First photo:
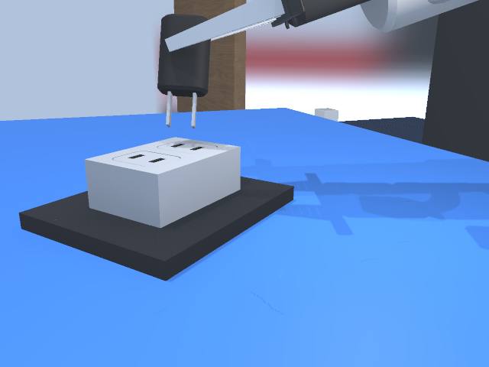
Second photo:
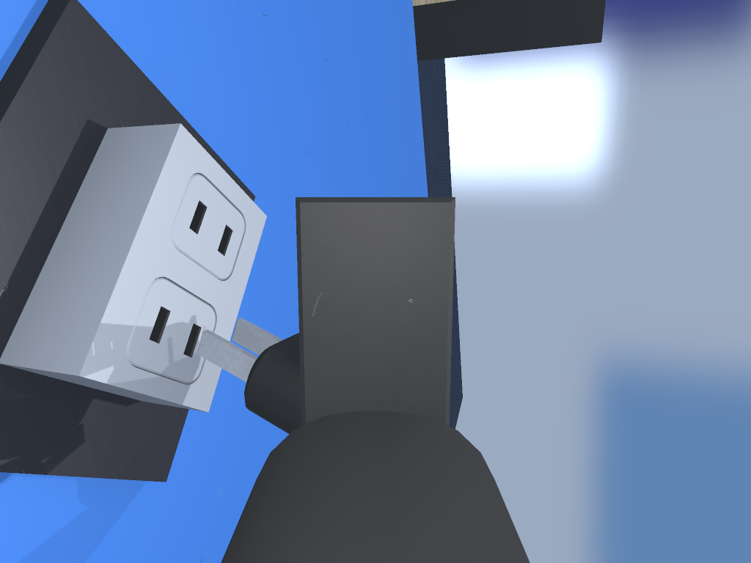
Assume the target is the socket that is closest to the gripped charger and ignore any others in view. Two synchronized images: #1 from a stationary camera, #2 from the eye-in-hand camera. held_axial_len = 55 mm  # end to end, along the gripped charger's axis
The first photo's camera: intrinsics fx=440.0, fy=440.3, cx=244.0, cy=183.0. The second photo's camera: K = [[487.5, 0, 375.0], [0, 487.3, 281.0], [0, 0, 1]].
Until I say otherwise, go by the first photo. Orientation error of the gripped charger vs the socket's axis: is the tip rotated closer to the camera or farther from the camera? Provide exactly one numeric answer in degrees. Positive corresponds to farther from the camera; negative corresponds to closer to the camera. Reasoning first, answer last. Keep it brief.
If it were straight, the gripped charger would be seen about 80° from end-on
It's seen about 100° from end-on
Its back end leans 100 - 80 = 20° farther from the camera, so its tip points closer to the camera
Final answer: -20
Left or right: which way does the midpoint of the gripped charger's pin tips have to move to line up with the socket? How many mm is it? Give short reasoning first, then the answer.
Tip at [180, 126], socket at [187, 146]
Gap along the axis ≈ 10.3 mm
Pushed straight in, it lands at [181, 146]
Its miss has a component of 5.8 px left
Scale that way ≈ 1.96 px/mm
Offset = 5.8 / 1.96 = 3.0 mm
Final answer: Right, 3.0 mm
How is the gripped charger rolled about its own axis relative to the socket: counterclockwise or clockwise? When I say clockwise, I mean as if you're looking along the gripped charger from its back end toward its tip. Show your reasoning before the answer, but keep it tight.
Across its tip, its midline runs from [166, 126] to [194, 127]
Matched to the socket, that would run from [170, 127] to [191, 126]
So it's rolled about 33° counterclockwise
Final answer: Counterclockwise
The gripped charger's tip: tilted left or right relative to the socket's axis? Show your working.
Tip at [180, 126]
50 mm back along its center line: [186, 30]
If it were straight, that would be at [177, 22]
The difference has a component of 8.6 px right
At about 2.04 px/mm, that's 8.6 / 2.04 = 4.2 mm
Its back end leans asin(4.2 / 50) = 5° that way, so its tip points left
Final answer: Left
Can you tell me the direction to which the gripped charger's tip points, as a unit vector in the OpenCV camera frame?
[-0.05, 1.00, -0.05]
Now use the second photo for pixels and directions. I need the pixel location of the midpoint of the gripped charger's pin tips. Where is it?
[219, 334]
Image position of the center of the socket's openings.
[177, 333]
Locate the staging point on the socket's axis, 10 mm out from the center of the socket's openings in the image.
[210, 336]
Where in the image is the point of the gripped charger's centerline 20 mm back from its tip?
[284, 370]
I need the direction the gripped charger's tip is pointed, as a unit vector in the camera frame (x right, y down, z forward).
[-0.87, -0.40, 0.29]
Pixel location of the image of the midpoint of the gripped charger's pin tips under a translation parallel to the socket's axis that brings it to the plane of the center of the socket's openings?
[185, 330]
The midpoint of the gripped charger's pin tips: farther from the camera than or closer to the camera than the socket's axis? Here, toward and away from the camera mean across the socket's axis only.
Farther
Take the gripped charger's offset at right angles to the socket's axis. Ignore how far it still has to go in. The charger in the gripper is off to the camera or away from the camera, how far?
Away from the camera, 2.9 mm.
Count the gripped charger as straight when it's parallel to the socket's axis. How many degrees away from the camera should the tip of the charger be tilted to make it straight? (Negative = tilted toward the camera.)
4°
